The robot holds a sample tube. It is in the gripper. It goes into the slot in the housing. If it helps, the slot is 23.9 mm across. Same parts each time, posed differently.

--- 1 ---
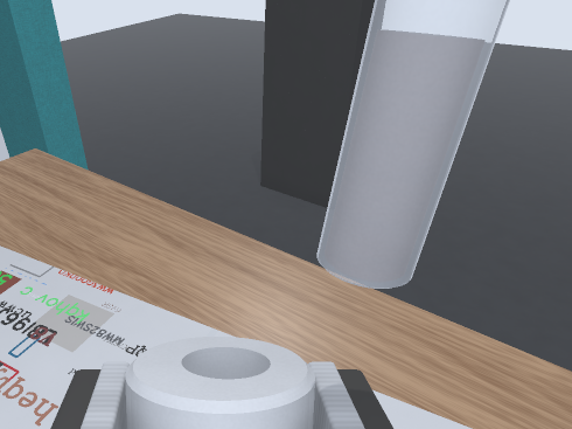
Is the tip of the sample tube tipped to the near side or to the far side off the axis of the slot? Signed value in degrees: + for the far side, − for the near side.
18
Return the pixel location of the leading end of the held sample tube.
(362, 266)

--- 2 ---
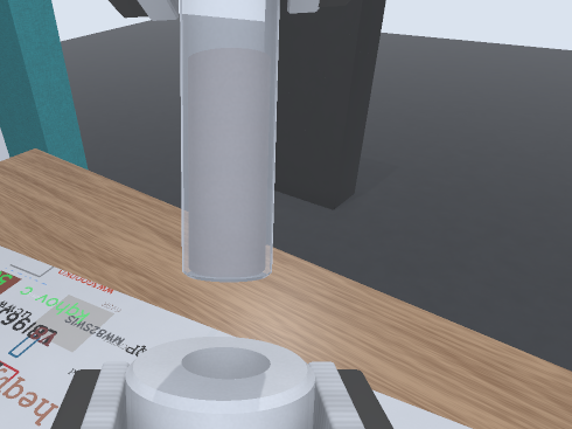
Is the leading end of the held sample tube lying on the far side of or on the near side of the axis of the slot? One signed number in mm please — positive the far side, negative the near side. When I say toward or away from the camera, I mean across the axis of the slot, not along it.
0.0
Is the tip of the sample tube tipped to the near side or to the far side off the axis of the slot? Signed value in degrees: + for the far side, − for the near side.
0
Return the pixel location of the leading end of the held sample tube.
(226, 274)

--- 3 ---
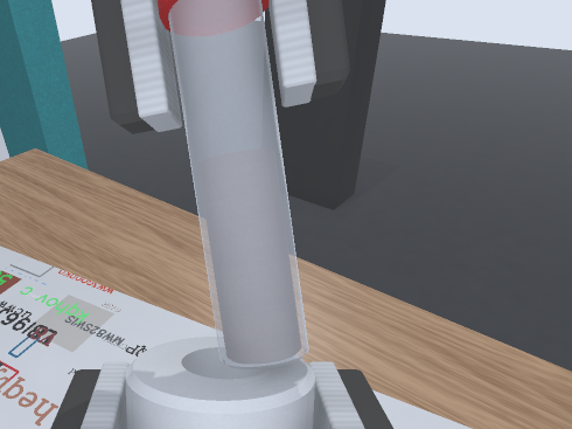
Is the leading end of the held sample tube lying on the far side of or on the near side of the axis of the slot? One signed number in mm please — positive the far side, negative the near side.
-1.3
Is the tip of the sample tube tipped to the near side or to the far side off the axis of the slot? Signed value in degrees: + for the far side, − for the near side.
-5
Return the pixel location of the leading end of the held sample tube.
(264, 357)

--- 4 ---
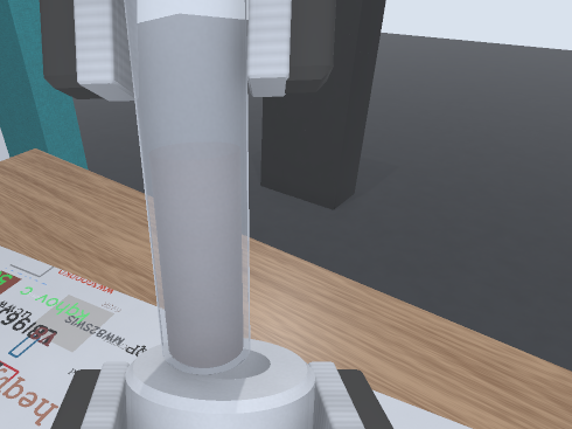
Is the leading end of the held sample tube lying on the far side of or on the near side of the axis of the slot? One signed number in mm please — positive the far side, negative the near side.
-1.6
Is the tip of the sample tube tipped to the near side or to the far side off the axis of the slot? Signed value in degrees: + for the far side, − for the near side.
15
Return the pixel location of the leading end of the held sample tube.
(206, 350)

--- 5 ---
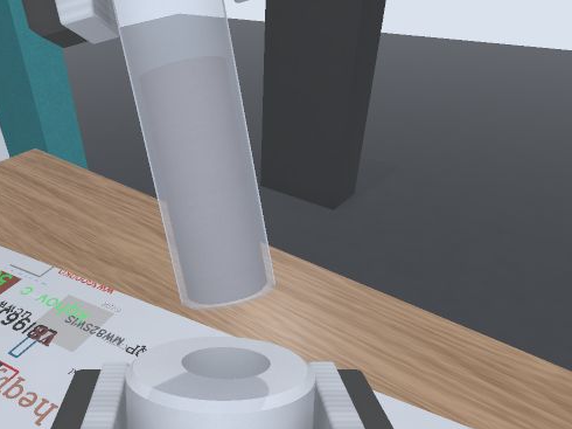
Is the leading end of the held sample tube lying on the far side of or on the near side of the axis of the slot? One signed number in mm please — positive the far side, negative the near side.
-8.2
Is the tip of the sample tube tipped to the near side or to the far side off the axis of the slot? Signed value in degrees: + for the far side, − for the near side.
3
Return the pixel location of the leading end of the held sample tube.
(228, 295)

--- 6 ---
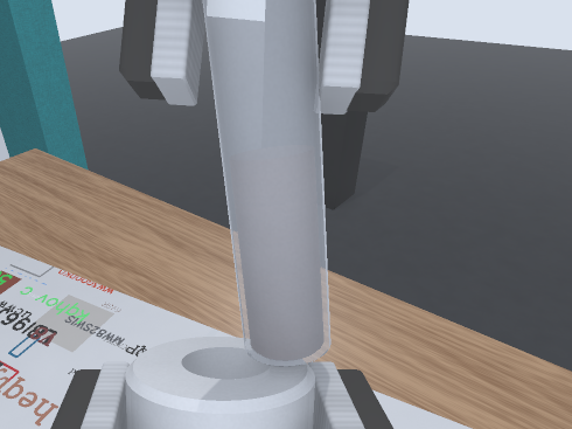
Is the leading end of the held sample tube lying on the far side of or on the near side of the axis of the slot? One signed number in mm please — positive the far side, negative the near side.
5.1
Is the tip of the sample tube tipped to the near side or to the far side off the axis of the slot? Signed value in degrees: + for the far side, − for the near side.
12
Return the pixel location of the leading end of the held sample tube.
(287, 345)

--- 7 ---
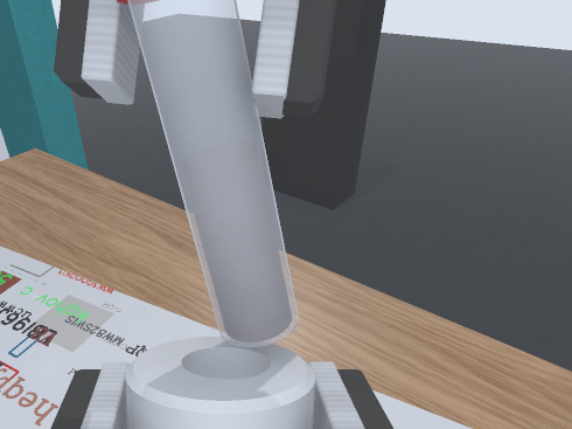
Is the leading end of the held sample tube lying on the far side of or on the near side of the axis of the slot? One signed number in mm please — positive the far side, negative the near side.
13.3
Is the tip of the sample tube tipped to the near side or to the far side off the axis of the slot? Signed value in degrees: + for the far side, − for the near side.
14
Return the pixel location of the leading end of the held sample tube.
(259, 327)

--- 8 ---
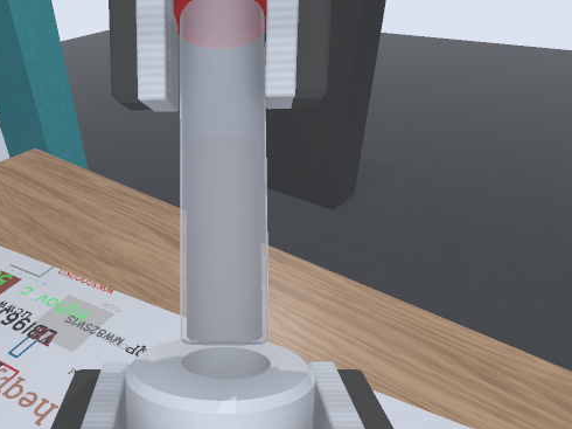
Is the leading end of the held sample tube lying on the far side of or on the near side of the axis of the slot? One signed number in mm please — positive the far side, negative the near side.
-2.5
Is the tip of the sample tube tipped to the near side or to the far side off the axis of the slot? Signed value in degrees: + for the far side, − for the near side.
-15
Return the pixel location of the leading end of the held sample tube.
(224, 343)
